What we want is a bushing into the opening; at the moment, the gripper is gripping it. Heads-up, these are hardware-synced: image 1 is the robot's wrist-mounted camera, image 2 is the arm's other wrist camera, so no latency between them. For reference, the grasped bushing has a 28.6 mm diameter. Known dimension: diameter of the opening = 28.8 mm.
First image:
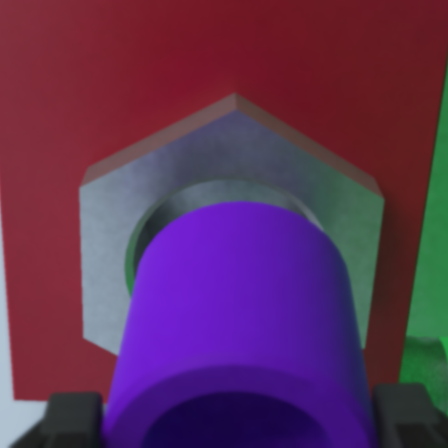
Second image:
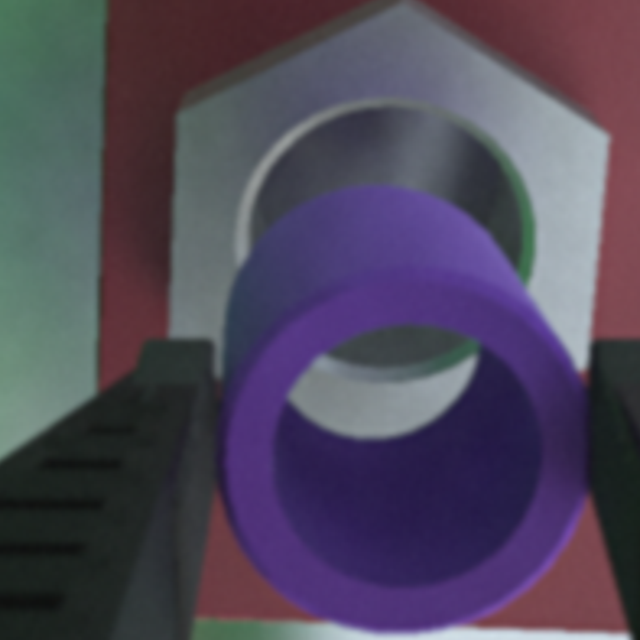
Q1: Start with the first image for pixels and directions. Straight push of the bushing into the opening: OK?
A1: Not yet. Swing the bushing's back end 3° to the right and 6° nearer to the camera, pivoting on its leading end. Move the bushing 2 mm to the left and 4 mm further from the camera. Then guide it straight in.
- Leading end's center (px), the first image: [242, 294]
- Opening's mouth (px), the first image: [228, 271]
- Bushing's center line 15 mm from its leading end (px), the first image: [240, 371]
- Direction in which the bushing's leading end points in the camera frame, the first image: [0.05, -0.49, 0.87]
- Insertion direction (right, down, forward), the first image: [0.01, -0.39, 0.92]
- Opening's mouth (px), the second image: [386, 243]
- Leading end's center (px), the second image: [374, 333]
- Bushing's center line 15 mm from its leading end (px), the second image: [389, 389]
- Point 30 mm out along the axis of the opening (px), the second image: [404, 372]
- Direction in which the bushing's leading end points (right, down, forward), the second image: [-0.07, -0.09, 0.99]
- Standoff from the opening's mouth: 14 mm
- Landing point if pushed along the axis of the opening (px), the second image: [368, 279]
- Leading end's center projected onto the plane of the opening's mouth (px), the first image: [239, 248]

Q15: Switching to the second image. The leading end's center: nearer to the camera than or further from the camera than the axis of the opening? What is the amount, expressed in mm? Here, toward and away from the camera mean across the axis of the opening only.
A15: 4 mm further

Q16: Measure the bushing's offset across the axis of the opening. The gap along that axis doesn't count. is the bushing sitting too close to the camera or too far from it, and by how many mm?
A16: too far from the camera, 4 mm
